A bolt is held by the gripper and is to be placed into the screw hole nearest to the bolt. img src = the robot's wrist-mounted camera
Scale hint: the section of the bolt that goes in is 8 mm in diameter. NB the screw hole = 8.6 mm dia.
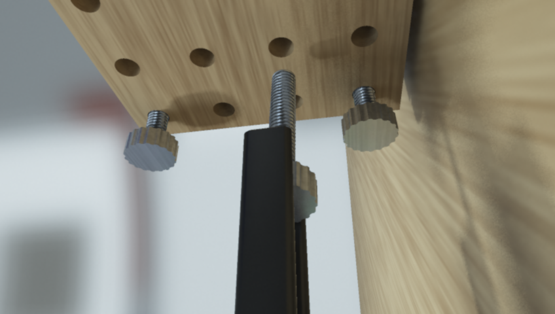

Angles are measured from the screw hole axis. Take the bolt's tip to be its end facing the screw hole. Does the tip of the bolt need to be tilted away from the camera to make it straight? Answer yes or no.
no
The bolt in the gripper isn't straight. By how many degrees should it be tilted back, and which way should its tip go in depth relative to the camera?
4.9°, tip toward the camera
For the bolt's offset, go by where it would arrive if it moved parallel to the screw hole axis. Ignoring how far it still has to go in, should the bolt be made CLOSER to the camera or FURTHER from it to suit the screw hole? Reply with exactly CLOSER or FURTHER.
CLOSER
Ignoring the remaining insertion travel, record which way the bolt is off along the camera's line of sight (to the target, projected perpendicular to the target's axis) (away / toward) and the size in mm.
Away, 4.6 mm
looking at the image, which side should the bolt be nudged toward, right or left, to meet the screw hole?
left
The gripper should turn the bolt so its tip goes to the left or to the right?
So the tip goes to the left.
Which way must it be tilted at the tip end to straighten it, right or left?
left
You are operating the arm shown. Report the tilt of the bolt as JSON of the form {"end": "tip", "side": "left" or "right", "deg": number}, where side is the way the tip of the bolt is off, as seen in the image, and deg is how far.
{"end": "tip", "side": "right", "deg": 1.9}
